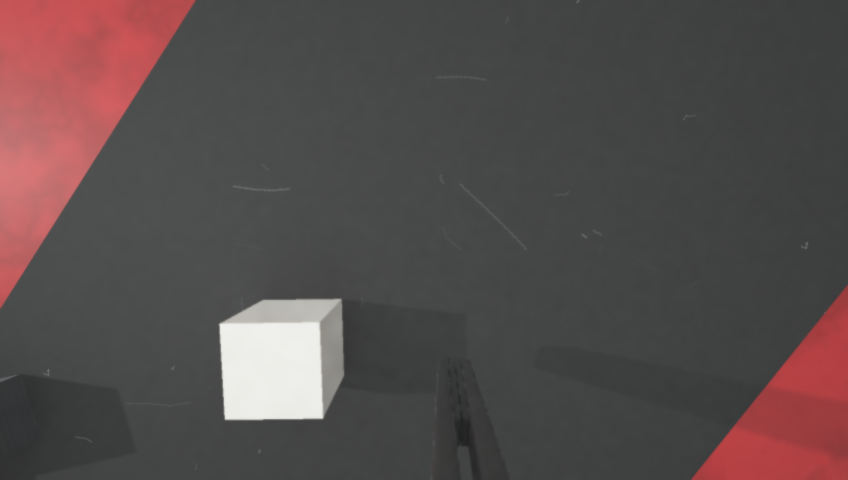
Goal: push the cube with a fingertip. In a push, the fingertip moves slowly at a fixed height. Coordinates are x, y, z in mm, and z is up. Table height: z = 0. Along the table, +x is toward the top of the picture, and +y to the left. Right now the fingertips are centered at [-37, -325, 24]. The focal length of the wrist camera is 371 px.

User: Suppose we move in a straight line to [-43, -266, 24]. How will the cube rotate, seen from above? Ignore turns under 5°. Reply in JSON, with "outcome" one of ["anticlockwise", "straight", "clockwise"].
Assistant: {"outcome": "clockwise"}
